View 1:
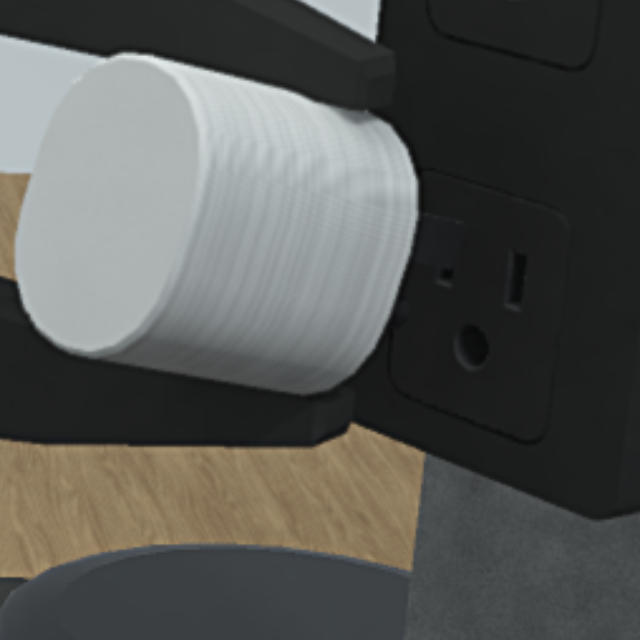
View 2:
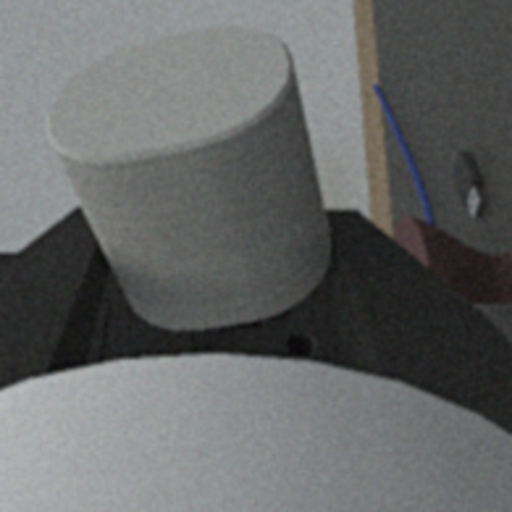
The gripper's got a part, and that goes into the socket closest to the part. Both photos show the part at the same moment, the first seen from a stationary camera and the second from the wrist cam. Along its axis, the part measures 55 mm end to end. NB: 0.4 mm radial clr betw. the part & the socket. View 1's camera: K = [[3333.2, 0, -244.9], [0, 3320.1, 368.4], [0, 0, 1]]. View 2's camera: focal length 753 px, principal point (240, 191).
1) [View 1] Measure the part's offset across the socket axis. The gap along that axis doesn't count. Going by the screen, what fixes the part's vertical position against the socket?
Bring it lower

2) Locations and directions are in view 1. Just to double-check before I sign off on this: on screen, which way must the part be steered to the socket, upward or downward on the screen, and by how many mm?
Downward, 6.0 mm

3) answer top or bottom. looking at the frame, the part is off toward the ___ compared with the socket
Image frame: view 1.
top

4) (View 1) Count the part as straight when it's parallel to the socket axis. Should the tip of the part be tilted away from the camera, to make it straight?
No

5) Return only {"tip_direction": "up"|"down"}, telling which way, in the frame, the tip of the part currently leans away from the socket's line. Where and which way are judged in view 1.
{"tip_direction": "down"}
